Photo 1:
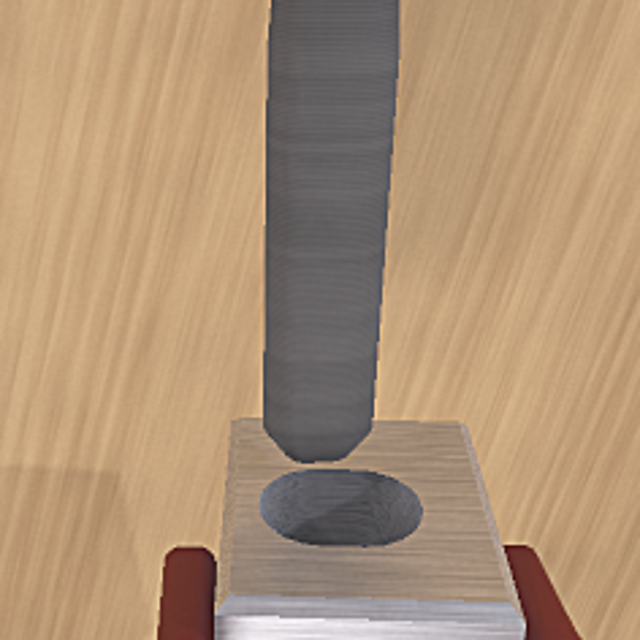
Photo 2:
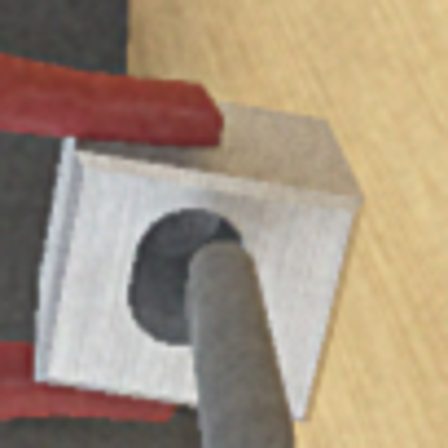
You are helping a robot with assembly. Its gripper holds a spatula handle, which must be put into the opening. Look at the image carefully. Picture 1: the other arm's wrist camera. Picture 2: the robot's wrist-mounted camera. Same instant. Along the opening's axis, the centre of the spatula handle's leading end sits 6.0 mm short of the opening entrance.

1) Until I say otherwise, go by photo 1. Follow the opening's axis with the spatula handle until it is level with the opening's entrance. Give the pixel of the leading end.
(315, 489)
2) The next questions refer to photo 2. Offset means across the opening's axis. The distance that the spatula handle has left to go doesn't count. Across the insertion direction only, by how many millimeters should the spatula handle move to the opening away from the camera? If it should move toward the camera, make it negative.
+1.6 mm
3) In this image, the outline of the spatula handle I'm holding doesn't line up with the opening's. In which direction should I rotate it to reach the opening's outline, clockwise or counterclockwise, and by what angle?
Clockwise, 8°.
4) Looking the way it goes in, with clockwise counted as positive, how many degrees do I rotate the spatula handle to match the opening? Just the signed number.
+8
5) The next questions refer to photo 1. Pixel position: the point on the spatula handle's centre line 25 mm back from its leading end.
(324, 267)
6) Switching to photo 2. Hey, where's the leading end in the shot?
(219, 278)
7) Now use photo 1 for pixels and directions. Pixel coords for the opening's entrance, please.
(340, 505)
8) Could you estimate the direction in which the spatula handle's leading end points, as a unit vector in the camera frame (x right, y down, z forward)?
[0.01, 0.88, 0.47]
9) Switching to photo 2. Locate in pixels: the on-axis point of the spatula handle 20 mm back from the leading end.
(230, 340)
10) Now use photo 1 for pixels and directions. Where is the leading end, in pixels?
(316, 450)
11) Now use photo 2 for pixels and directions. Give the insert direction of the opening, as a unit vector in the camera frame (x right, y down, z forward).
[0.01, -0.37, 0.93]
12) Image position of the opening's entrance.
(187, 278)
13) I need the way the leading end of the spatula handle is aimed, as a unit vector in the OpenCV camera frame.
[0.02, -0.37, 0.93]
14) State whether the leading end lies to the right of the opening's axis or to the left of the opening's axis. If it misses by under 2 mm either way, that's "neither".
right
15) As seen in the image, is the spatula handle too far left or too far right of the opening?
Too far right
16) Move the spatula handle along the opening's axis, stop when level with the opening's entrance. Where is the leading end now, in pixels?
(215, 262)
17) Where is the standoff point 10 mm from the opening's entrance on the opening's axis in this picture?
(192, 307)
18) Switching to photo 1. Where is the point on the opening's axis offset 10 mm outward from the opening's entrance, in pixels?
(343, 438)
